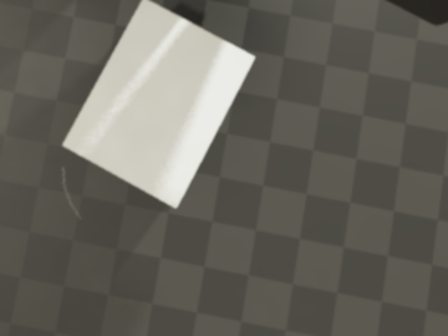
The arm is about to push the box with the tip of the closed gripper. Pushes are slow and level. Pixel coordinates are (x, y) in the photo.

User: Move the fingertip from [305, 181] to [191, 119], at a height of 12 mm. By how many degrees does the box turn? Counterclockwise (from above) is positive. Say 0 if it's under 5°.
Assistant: 0

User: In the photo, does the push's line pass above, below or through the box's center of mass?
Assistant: Through it

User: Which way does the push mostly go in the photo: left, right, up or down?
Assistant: left
